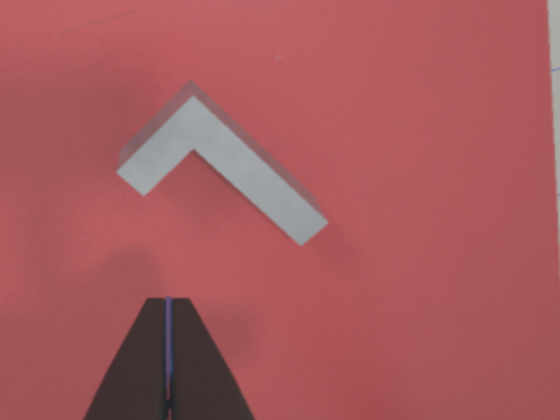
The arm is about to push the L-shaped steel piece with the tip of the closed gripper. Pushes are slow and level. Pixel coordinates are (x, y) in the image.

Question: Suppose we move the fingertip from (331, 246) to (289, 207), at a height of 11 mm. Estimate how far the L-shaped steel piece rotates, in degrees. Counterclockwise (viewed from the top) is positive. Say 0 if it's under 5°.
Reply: 0
